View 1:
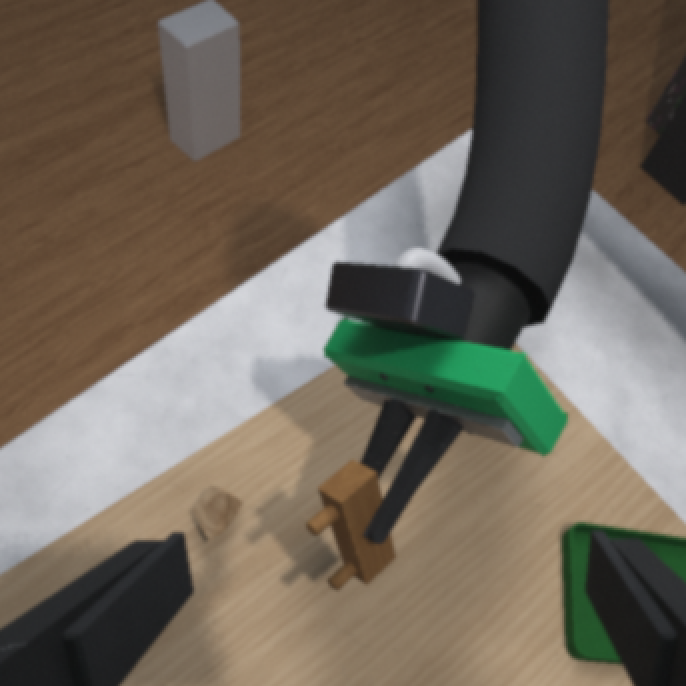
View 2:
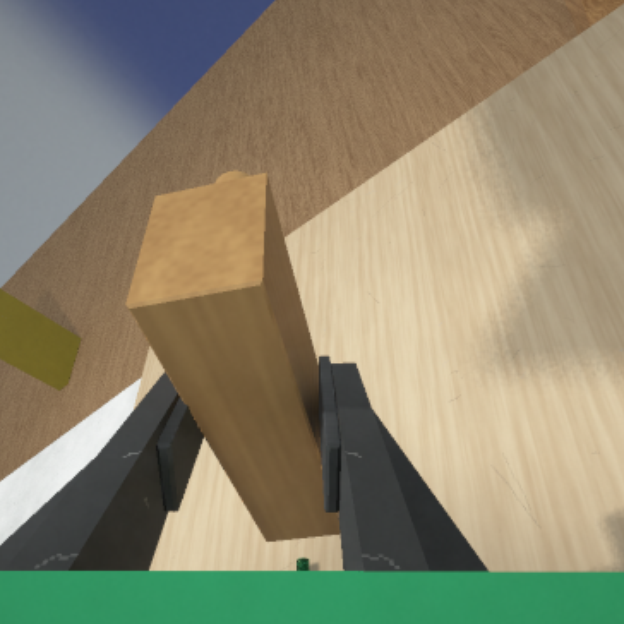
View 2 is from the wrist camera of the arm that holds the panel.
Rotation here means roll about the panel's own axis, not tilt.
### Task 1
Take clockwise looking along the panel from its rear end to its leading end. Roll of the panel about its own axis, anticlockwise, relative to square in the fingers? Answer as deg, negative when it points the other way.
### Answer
+11
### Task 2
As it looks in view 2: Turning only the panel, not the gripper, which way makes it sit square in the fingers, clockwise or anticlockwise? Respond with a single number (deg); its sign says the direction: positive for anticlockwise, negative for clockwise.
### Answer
-11
